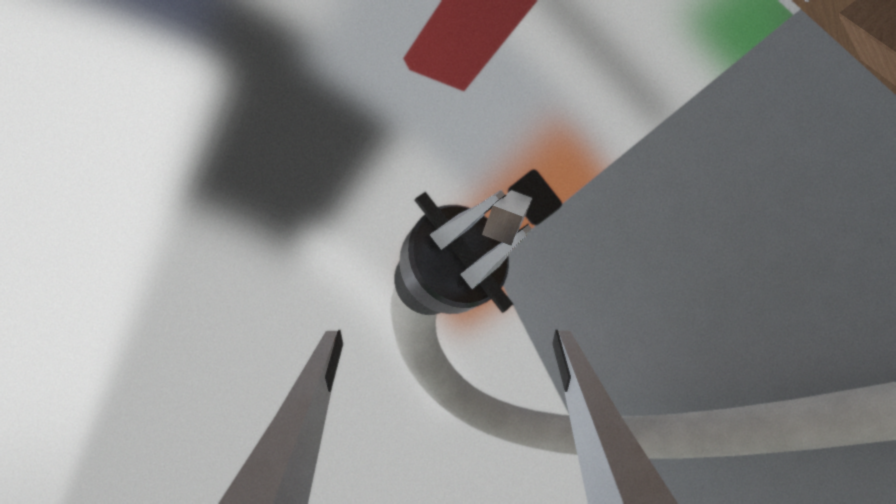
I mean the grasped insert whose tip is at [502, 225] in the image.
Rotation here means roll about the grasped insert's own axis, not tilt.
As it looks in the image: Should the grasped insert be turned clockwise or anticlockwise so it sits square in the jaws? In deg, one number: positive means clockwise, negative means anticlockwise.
31
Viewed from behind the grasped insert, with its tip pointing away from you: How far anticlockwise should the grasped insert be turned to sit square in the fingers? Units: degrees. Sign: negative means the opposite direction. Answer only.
31
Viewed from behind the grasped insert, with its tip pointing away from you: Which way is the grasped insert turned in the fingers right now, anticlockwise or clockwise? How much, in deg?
clockwise, 31°
